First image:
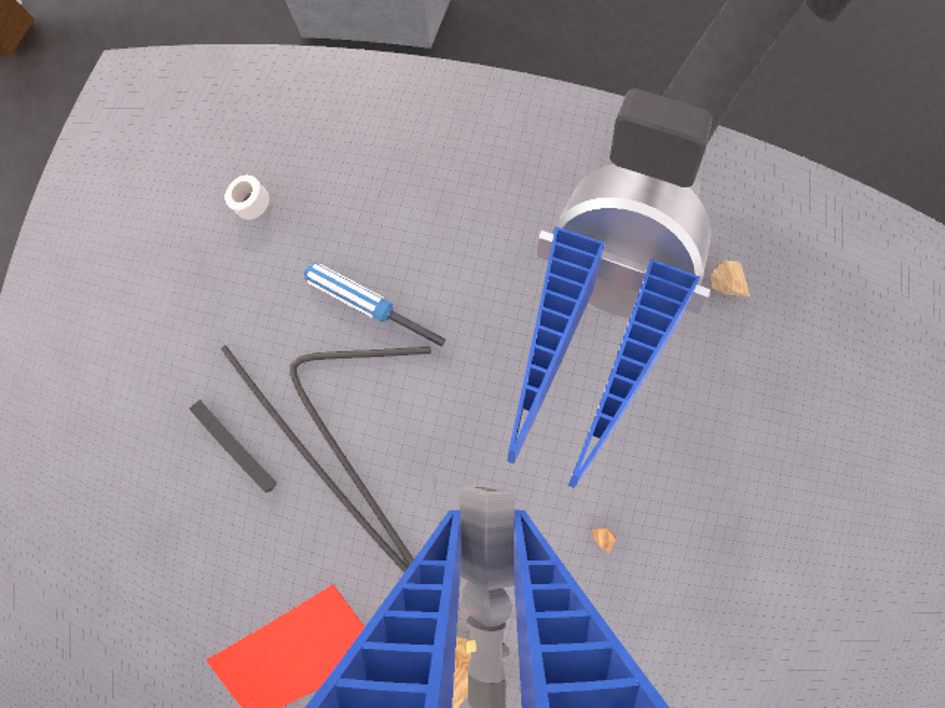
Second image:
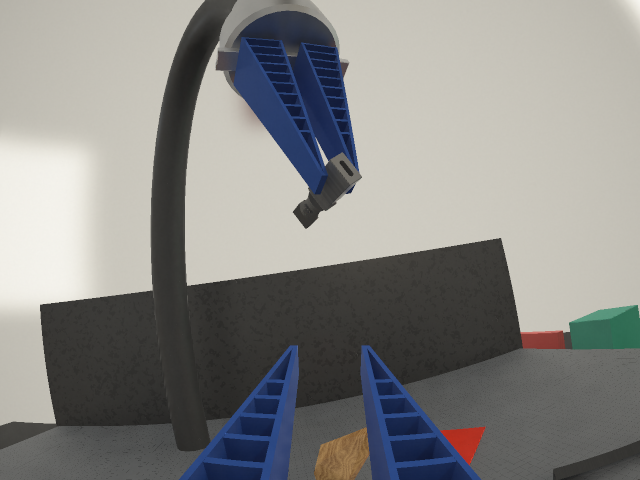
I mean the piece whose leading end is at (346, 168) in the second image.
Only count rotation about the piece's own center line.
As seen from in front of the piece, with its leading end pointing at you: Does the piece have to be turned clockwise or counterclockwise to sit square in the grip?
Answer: Clockwise
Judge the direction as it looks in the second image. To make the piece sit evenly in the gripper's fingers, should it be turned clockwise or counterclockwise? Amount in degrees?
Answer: 30° clockwise
